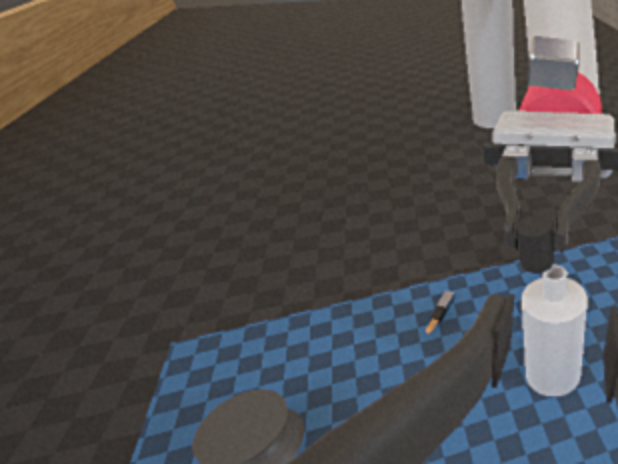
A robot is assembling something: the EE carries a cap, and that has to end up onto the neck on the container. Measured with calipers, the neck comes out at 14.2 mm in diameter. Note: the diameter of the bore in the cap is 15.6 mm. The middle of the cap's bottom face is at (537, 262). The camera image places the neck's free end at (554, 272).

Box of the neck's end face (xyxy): [543, 265, 566, 280]
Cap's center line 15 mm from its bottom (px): (535, 242)
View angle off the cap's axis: 50°
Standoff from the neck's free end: 12.3 mm
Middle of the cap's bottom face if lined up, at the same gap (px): (555, 257)
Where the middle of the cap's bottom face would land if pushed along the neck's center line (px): (537, 278)

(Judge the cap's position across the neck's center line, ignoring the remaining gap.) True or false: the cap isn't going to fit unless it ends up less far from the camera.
False

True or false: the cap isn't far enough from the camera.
True

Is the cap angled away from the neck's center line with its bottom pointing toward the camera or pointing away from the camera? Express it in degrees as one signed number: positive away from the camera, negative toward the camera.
-1
